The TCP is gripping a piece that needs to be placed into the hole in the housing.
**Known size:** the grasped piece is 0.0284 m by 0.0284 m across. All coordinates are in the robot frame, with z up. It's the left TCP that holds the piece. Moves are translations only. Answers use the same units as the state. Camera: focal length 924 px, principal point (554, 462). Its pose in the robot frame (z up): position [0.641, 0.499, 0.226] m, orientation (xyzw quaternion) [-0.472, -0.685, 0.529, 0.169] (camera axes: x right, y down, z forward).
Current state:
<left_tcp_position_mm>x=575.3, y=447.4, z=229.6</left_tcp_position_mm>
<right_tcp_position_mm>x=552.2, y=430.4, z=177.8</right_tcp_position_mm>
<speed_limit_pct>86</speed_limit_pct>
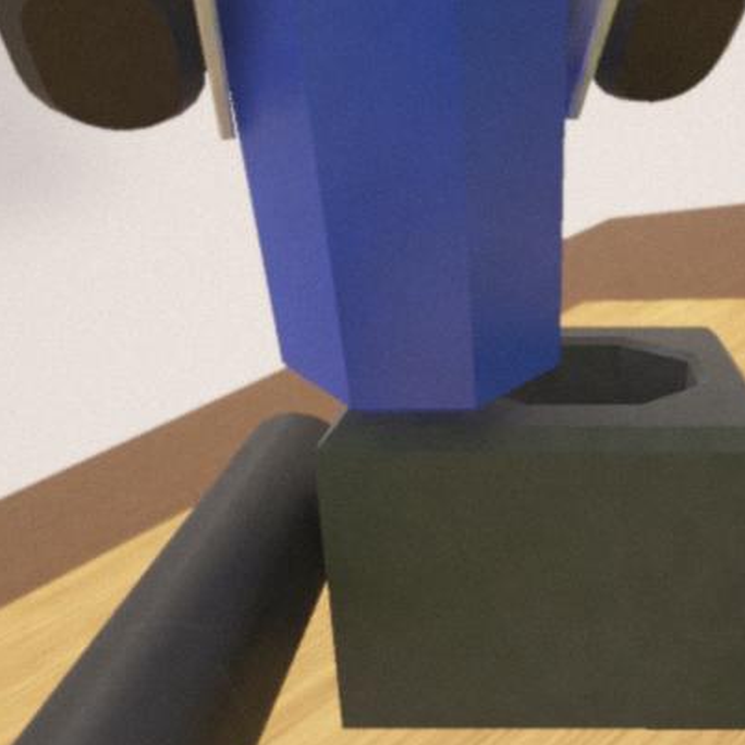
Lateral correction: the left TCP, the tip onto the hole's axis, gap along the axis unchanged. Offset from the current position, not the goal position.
x=-20.8, y=6.4, z=-4.9
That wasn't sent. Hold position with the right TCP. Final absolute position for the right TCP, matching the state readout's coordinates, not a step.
x=552.2, y=430.4, z=177.8
